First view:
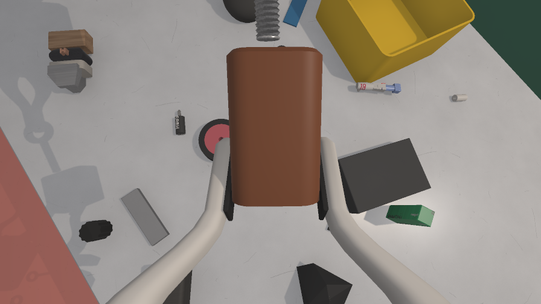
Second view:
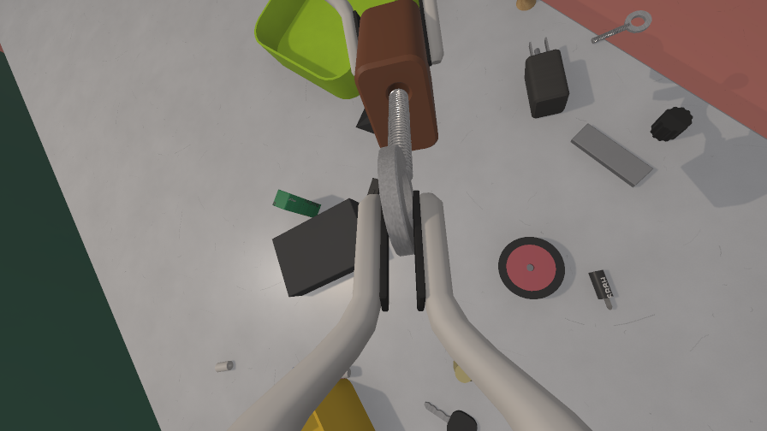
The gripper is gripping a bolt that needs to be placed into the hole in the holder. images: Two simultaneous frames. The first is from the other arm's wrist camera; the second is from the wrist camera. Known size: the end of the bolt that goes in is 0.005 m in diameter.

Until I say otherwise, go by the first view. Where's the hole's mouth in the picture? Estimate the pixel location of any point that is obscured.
(269, 57)
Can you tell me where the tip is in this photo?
(268, 39)
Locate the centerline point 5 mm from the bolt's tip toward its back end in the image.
(267, 12)
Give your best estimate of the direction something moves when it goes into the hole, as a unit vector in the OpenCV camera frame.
[0.01, 0.99, 0.16]
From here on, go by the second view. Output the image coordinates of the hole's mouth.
(398, 93)
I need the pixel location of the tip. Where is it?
(398, 97)
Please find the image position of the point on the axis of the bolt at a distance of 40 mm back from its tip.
(400, 216)
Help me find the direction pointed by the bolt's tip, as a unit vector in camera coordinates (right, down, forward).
[0.00, -0.74, 0.68]
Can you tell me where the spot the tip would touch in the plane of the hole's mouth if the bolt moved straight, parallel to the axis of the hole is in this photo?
(398, 89)
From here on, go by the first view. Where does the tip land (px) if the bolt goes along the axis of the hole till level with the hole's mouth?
(268, 56)
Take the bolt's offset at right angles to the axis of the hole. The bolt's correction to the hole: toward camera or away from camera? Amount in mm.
Away from camera, 1.3 mm.
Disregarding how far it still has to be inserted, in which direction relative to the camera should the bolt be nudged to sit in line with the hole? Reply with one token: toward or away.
away
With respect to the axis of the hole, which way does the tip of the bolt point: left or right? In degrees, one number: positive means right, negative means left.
2
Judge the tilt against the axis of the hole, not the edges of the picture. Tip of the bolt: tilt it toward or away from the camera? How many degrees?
Toward, 8°
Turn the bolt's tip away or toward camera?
toward
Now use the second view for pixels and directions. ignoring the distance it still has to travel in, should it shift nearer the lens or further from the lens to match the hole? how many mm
further from the lens, 1.3 mm
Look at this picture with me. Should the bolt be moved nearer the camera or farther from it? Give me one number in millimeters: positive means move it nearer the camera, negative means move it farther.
-1.3 mm
